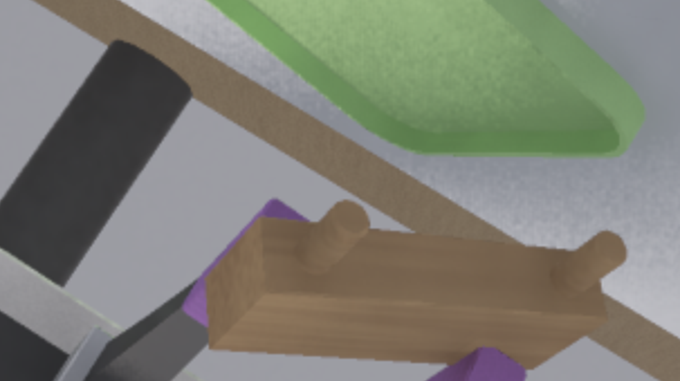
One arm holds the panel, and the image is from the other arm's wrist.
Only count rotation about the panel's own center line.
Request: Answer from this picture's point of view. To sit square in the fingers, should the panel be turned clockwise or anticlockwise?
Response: clockwise
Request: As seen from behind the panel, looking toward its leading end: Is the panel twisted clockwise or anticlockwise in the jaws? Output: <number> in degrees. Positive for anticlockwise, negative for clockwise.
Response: -32
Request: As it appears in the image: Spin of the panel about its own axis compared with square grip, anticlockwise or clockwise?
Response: anticlockwise
